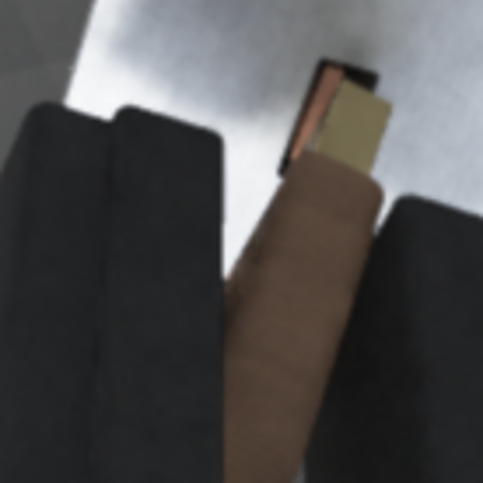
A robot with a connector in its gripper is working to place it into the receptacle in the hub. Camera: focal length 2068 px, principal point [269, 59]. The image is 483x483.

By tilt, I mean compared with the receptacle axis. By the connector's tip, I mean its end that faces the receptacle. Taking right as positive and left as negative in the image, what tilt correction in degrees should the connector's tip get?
-10°

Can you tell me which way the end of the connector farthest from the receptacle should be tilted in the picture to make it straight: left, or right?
Right

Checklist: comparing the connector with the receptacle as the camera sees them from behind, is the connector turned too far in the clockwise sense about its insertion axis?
Yes

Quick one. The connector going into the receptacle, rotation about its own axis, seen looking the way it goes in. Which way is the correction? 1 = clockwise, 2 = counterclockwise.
2

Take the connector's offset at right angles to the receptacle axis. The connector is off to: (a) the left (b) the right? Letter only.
b
